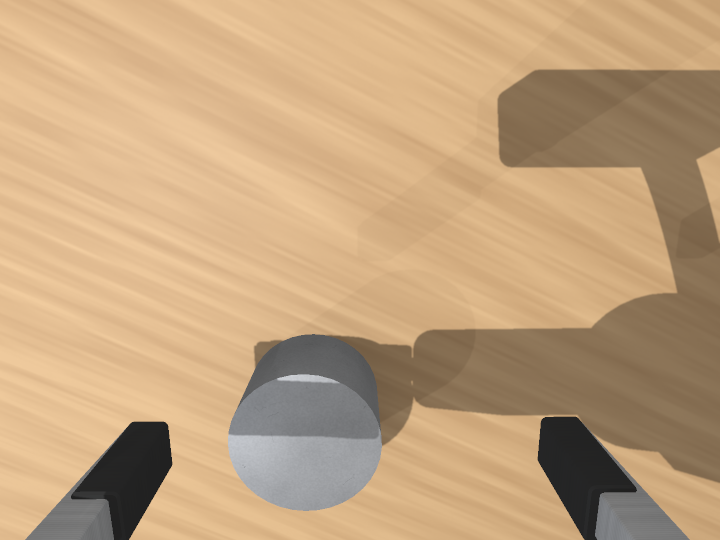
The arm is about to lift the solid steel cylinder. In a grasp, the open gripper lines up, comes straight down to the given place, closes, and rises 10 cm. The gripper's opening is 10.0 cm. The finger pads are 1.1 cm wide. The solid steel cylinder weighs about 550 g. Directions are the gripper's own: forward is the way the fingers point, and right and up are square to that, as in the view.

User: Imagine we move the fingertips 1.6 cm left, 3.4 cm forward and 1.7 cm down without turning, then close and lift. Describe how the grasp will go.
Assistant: It's held firmly, and lifts cleanly.

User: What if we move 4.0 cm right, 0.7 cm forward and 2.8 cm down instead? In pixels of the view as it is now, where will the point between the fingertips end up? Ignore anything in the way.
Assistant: (487, 510)

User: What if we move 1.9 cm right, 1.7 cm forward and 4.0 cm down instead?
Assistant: (413, 518)

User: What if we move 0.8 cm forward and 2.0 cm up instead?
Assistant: (354, 360)

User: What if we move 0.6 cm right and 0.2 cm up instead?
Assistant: (378, 436)

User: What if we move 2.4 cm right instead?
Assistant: (441, 440)

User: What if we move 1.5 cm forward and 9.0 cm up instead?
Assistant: (351, 98)

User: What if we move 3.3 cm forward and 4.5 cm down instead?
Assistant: (356, 499)

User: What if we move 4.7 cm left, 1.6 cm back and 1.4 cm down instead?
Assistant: (164, 532)
